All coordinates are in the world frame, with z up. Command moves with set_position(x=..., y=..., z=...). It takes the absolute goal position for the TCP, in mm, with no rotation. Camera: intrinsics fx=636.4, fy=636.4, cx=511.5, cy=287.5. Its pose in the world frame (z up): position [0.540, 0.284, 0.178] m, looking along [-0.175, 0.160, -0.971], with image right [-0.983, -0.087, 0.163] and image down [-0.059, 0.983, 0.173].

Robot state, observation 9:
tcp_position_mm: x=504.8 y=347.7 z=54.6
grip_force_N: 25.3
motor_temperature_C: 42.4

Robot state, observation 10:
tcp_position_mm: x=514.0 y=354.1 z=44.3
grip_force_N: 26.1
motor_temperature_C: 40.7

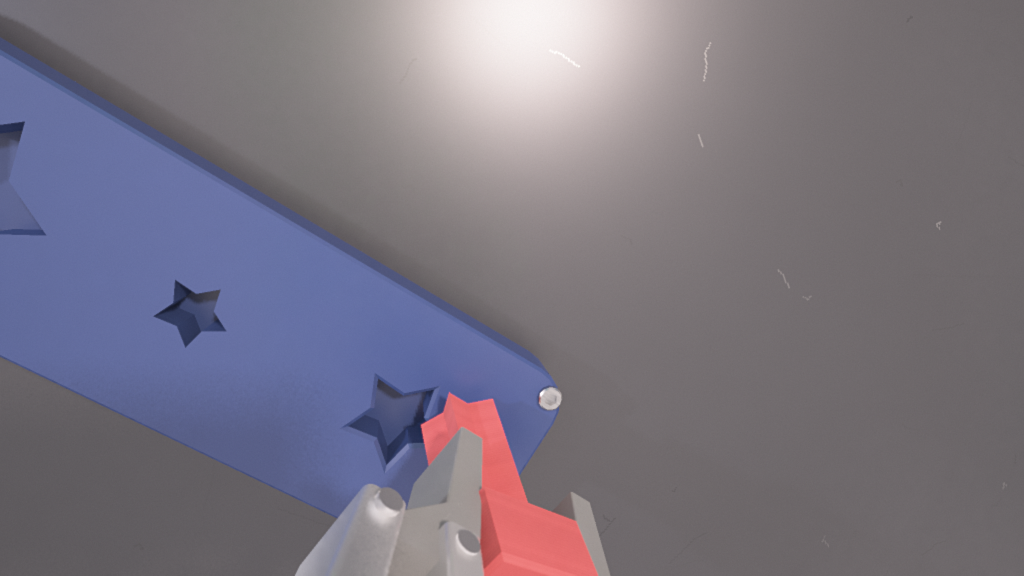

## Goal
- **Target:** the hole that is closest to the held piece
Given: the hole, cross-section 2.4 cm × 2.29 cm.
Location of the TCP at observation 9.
x=504.8 y=347.7 z=54.6
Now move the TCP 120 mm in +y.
set_position(x=514.0, y=474.1, z=44.3)
